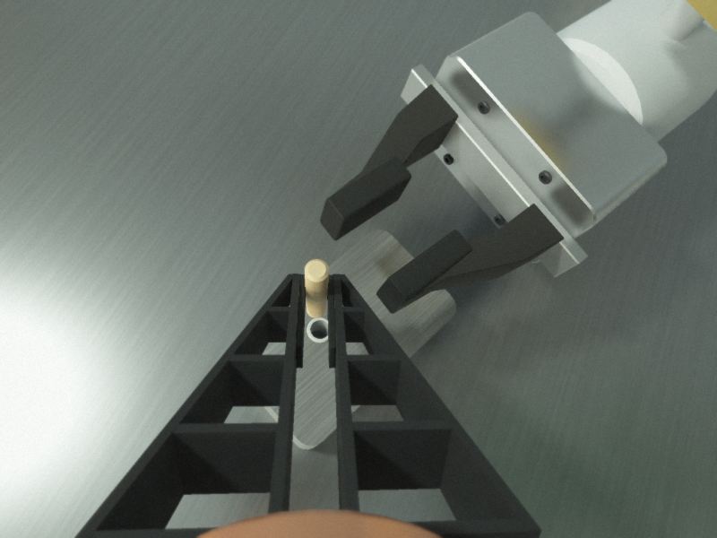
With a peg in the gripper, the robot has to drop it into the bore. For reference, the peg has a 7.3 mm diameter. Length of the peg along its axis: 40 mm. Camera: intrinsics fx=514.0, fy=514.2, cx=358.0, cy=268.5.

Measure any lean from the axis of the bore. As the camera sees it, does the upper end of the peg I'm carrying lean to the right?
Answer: No

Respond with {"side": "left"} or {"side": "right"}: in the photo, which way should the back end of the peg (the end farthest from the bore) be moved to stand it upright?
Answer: {"side": "right"}

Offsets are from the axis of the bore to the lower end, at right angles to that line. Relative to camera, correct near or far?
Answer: Near
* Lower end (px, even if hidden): (316, 309)
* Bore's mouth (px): (319, 329)
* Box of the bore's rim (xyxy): [310, 320, 329, 338]
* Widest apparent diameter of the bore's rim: 19 px
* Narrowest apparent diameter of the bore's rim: 19 px
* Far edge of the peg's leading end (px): (318, 302)
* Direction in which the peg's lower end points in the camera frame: [-0.08, 0.37, 0.93]
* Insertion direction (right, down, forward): [-0.14, 0.36, 0.92]
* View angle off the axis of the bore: 15°
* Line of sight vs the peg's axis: 17°
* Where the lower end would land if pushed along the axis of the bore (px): (313, 324)
